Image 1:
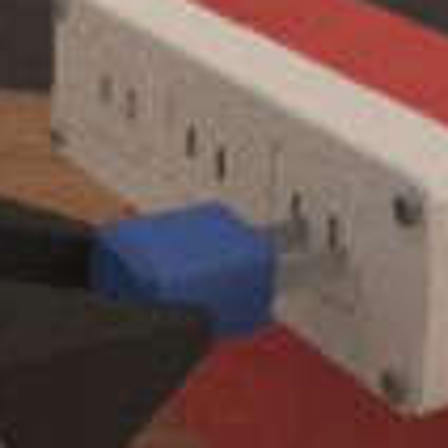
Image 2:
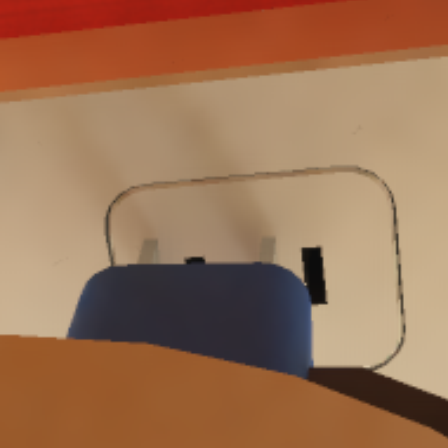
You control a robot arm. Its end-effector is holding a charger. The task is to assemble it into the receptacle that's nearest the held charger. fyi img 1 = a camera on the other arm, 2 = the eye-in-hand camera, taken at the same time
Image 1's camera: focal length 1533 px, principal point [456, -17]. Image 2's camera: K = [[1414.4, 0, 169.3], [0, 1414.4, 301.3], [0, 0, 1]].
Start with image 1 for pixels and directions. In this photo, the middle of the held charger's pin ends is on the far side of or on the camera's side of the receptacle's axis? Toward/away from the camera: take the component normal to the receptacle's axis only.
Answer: Camera's side
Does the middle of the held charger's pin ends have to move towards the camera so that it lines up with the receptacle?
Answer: No
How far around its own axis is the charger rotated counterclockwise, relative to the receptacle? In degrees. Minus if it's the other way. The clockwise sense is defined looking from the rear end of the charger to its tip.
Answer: -4
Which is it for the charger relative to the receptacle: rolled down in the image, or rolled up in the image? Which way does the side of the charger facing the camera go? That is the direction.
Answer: Down
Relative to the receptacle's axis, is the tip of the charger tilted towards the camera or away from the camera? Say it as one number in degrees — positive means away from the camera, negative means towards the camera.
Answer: 0
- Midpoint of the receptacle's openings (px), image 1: [313, 223]
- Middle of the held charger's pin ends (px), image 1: [325, 245]
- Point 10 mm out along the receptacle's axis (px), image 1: [265, 232]
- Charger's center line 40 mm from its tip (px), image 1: [117, 290]
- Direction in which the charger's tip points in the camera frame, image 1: [0.80, -0.08, 0.60]
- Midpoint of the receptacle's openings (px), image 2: [255, 281]
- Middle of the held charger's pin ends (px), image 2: [211, 263]
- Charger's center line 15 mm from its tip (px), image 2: [199, 330]
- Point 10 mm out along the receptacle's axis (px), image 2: [250, 325]
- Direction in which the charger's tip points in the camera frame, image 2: [0.11, -0.47, 0.88]
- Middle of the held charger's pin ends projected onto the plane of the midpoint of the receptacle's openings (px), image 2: [211, 262]
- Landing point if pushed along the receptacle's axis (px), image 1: [326, 245]
